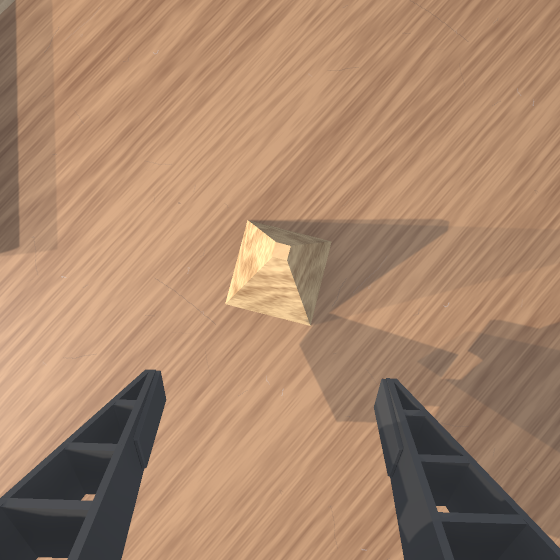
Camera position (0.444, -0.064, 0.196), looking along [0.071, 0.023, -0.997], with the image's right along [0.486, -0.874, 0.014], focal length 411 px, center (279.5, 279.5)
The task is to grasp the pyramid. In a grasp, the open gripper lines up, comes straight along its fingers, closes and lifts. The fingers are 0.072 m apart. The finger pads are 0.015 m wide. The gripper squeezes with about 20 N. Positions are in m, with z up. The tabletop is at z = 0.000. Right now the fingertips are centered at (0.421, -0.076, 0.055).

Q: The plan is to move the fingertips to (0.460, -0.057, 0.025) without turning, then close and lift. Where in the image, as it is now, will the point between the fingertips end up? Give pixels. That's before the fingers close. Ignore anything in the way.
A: (278, 268)

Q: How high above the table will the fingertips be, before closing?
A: 0.025 m

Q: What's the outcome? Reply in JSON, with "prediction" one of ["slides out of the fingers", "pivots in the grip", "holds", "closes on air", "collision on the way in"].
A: {"prediction": "holds"}
